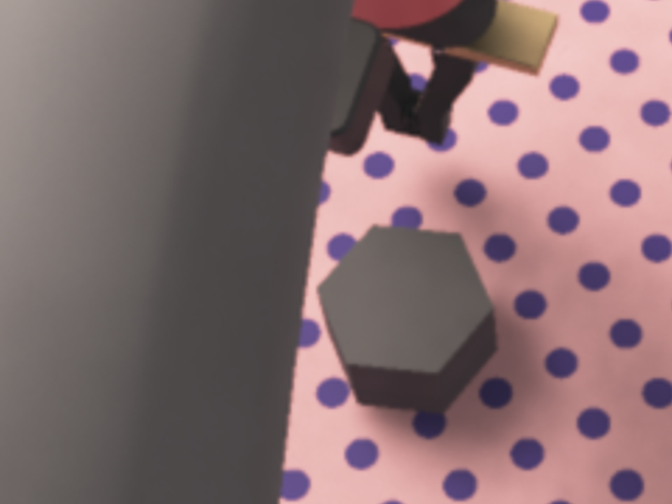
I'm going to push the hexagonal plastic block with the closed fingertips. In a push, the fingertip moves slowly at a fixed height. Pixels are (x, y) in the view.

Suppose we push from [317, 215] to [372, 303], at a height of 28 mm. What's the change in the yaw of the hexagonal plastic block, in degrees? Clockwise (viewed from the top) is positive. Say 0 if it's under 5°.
-19

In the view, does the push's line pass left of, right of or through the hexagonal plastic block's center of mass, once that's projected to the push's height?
Left of it

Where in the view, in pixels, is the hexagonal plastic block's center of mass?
[408, 319]

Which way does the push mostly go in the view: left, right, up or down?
down
